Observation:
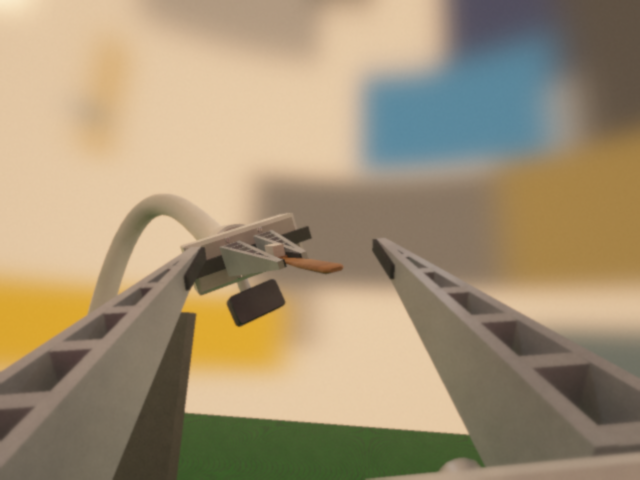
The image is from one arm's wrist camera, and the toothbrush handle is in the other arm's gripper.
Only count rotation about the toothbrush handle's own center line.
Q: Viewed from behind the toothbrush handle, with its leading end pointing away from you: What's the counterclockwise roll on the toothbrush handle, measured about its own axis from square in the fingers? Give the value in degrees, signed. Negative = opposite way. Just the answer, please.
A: +7
